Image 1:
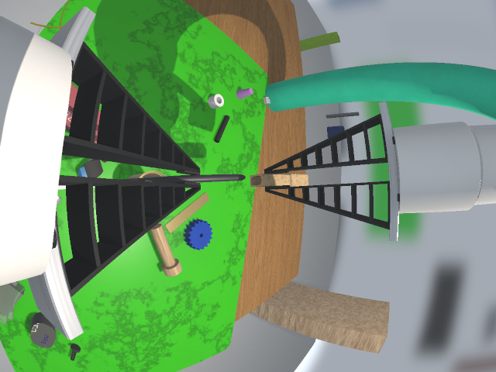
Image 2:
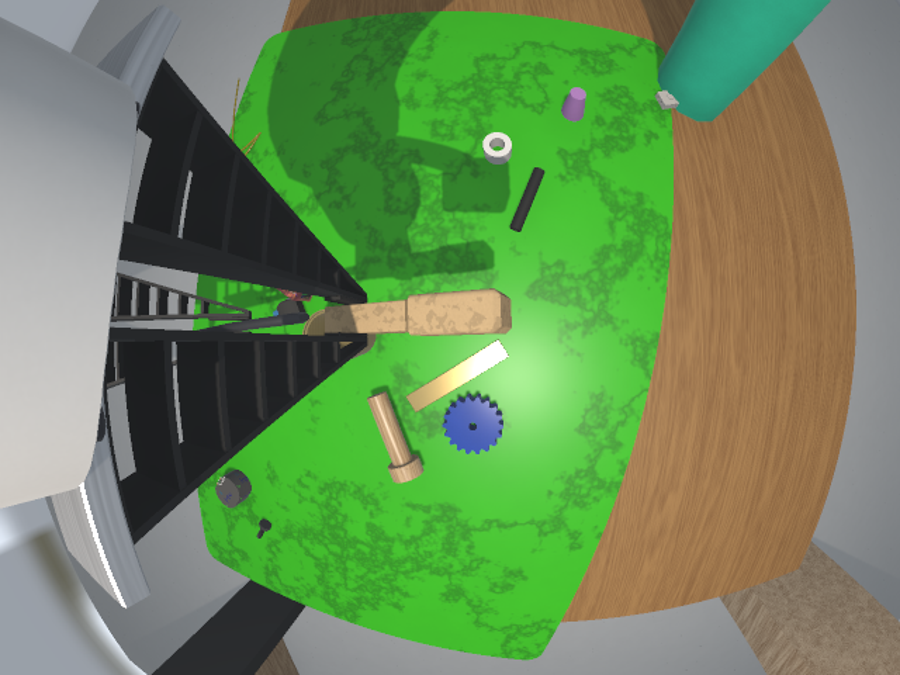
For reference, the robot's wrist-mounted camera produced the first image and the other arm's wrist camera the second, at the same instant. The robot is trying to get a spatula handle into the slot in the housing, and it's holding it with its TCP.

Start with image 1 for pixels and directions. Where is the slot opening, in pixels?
(256, 180)

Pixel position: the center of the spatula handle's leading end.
(242, 177)

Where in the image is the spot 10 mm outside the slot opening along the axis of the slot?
(247, 180)

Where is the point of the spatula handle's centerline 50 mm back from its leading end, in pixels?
(185, 179)

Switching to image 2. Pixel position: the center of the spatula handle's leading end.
(304, 317)

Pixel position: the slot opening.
(338, 321)

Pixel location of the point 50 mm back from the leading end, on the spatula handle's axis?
(237, 326)

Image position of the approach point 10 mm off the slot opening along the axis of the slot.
(320, 322)

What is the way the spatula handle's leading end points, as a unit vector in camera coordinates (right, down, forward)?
[0.93, -0.06, -0.36]

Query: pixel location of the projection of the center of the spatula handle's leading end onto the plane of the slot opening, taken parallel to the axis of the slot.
(333, 314)

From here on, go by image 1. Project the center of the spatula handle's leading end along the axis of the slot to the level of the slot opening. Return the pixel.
(258, 177)

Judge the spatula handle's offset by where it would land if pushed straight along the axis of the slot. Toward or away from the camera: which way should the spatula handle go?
Away from the camera

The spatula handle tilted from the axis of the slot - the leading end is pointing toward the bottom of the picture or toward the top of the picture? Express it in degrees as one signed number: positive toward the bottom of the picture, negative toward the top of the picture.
-2

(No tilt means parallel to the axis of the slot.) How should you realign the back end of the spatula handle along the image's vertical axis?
Tilt it up

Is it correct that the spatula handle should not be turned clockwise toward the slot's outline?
Yes

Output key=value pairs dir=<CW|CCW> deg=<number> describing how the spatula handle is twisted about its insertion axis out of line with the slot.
dir=CW deg=8

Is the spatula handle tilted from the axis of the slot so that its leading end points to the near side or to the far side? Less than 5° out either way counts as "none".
none

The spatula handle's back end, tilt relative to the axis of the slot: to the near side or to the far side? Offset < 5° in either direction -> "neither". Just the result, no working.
neither

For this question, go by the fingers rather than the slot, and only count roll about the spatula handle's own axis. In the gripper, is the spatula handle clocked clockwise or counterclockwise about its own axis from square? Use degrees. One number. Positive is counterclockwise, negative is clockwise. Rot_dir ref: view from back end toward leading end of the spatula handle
-8

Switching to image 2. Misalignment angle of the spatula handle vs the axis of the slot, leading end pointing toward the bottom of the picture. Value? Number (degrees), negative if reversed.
-2

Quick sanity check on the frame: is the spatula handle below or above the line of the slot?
Above
